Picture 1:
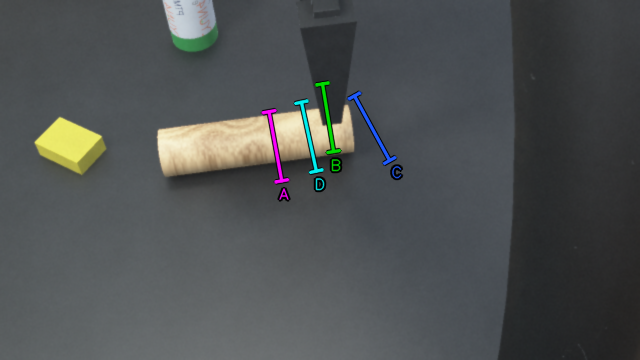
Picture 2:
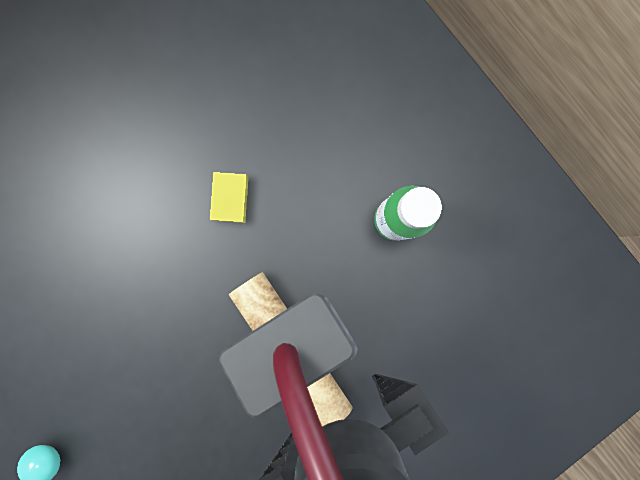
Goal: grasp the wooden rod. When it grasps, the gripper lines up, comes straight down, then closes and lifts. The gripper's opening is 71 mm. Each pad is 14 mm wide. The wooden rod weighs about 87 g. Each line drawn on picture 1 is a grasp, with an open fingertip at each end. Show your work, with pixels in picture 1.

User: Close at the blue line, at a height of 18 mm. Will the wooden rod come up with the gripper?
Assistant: Open fingertips: (354, 95) and (389, 160)
Way in: clear.
Between the pads: nothing. They close 4 mm to the side of it.
Answer: No
